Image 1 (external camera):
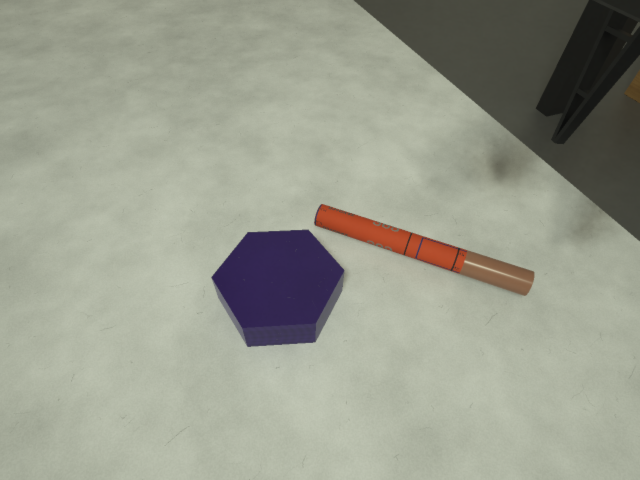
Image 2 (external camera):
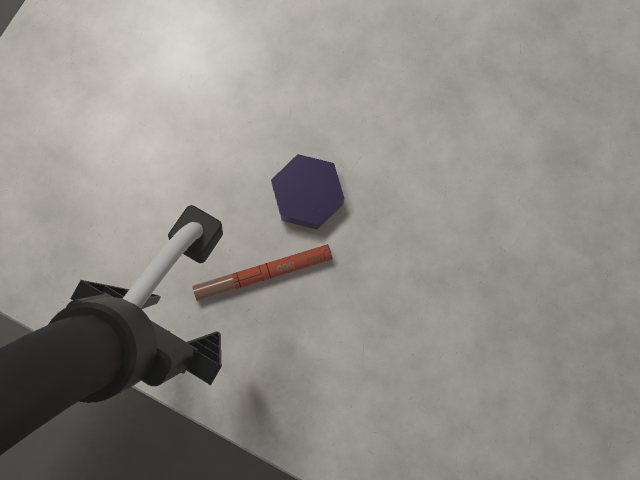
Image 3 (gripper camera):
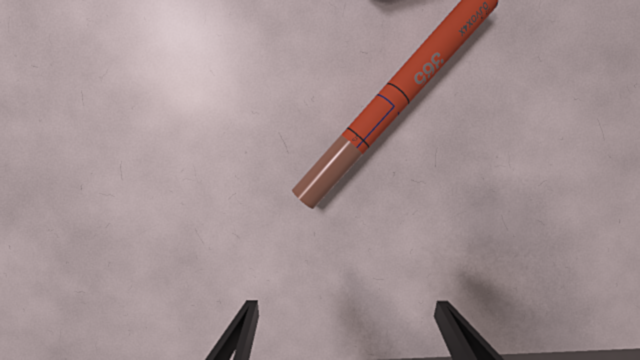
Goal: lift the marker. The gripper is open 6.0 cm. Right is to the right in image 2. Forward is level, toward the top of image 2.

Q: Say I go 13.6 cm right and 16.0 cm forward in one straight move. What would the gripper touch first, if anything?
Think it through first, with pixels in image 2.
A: Path of the gripper's tip: (187, 317) to (337, 148)
Height above the table: 7.1 cm to 7.1 cm
Nothing is in the way.
Answer: Nothing
